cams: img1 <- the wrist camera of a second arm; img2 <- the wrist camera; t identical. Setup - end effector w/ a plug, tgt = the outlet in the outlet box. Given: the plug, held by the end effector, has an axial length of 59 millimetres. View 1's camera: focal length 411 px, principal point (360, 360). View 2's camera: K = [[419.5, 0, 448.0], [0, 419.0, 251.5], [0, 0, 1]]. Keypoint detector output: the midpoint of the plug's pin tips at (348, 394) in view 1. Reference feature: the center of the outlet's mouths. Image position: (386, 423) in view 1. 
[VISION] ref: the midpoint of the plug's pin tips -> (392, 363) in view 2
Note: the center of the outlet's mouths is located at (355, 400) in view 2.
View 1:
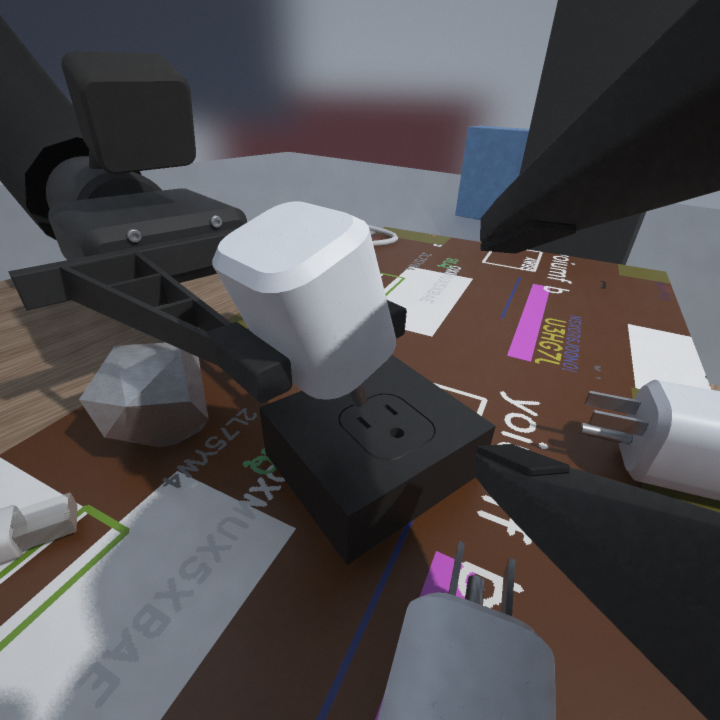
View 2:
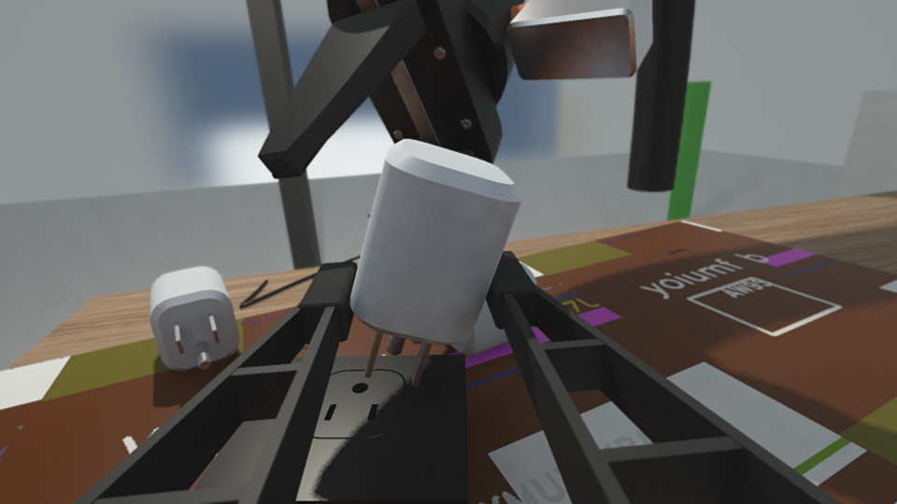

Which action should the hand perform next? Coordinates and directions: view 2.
Swing the plug's top 19 deg to the left and 5 deg away from the viewer, pivoting on its lower end. Twist it 7 deg clockwise, as seen from its top. Move the plug 11.8 mm to the left and 8.3 mm away from the viewer. Then push it straight in.
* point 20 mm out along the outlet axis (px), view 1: (390, 378)
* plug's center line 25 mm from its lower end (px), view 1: (326, 339)
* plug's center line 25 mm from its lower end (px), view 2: (416, 286)
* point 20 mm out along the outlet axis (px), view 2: (347, 344)
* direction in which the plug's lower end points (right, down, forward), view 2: [-0.29, 0.90, 0.33]
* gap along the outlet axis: 16.4 mm
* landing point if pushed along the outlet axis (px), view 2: (397, 410)
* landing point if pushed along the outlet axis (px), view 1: (348, 430)
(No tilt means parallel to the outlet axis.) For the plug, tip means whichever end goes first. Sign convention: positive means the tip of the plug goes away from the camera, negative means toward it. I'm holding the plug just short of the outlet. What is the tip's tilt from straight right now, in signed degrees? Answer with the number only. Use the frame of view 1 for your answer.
13
